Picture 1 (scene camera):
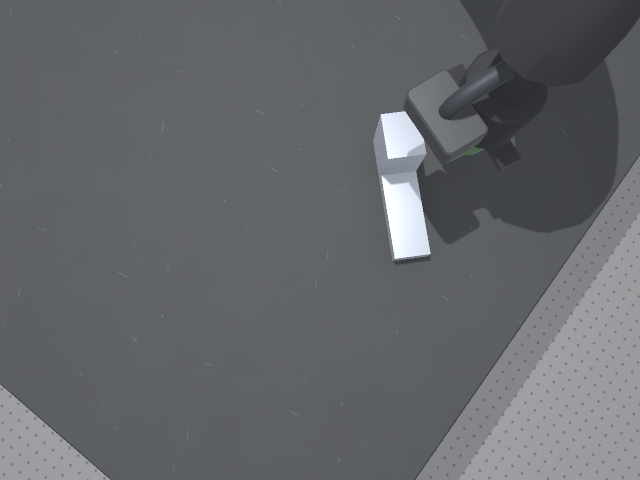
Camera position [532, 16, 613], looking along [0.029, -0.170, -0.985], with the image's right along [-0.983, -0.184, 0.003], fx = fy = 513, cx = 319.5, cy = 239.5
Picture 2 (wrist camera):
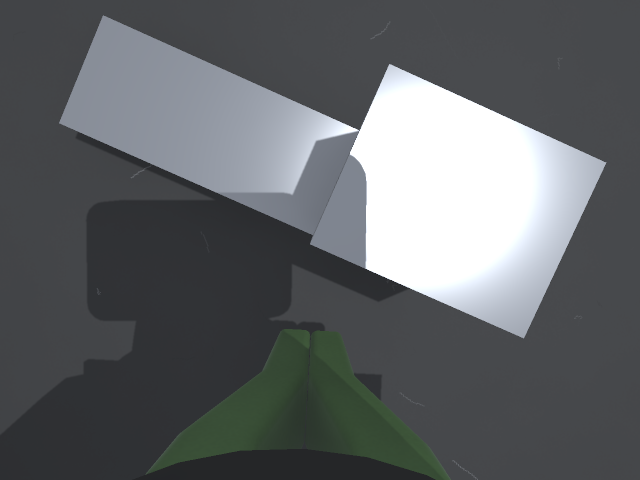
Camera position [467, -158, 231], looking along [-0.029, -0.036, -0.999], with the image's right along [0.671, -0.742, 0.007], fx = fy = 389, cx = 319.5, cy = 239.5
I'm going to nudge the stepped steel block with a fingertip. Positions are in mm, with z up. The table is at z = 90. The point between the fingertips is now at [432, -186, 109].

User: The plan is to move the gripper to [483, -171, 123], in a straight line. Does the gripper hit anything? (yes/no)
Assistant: yes

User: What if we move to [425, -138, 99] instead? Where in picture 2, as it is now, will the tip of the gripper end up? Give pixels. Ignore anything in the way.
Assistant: [191, 275]
